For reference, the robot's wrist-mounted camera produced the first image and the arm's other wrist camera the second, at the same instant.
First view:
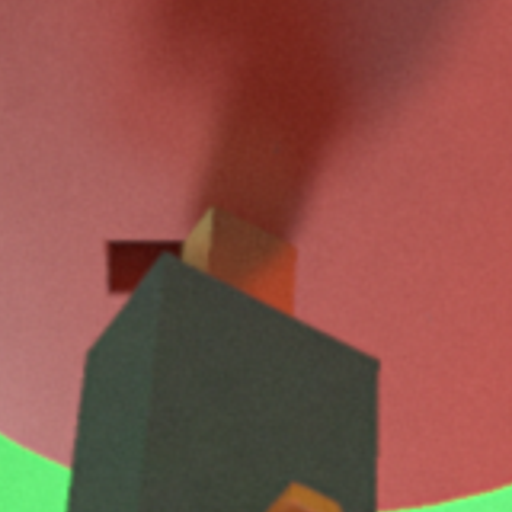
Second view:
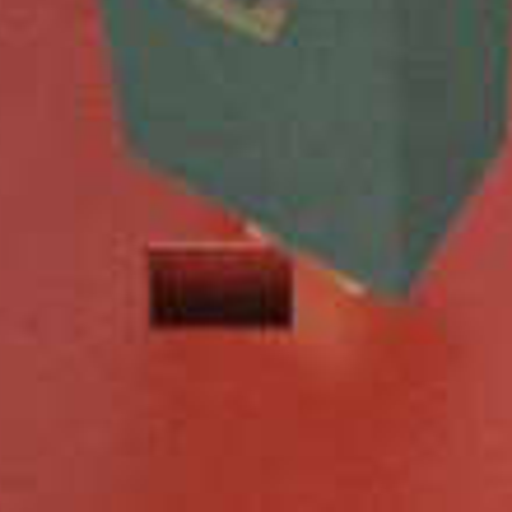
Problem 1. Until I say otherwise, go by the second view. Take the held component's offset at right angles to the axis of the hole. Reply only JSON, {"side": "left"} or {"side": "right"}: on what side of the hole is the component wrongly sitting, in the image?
{"side": "right"}
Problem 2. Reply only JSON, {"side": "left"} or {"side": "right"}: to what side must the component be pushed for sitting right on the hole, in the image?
{"side": "left"}
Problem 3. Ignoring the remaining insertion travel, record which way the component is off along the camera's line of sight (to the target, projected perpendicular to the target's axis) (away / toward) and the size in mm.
Away, 3.1 mm
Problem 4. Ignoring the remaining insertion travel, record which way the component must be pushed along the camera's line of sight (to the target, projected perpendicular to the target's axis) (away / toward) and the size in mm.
Toward, 3.1 mm
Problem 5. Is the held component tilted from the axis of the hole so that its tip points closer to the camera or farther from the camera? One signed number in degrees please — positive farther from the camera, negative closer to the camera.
0.4
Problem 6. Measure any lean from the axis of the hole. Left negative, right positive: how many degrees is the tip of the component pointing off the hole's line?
2.6°
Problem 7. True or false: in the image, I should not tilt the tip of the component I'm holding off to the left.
False
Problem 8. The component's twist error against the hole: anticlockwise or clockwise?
The twist error is clockwise.
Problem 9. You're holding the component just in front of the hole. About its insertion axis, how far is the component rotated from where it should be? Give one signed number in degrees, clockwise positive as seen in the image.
+31.7°
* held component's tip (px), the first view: (241, 242)
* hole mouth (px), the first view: (163, 268)
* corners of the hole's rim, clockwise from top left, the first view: (106, 242), (219, 242), (220, 294), (109, 294)
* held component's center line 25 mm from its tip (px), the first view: (224, 461)
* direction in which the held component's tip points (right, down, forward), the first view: [0.05, -0.73, 0.68]
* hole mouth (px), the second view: (220, 286)
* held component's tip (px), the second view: (321, 239)
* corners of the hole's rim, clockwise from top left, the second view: (148, 245), (293, 245), (293, 327), (147, 327)
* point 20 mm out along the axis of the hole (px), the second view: (218, 149)
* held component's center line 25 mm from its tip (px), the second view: (308, 61)
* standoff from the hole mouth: 0.3 mm
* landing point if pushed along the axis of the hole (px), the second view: (321, 241)
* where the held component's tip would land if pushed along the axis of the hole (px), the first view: (241, 239)
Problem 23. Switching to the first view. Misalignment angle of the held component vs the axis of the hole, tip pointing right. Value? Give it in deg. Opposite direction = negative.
2.6
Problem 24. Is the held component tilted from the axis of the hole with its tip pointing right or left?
right
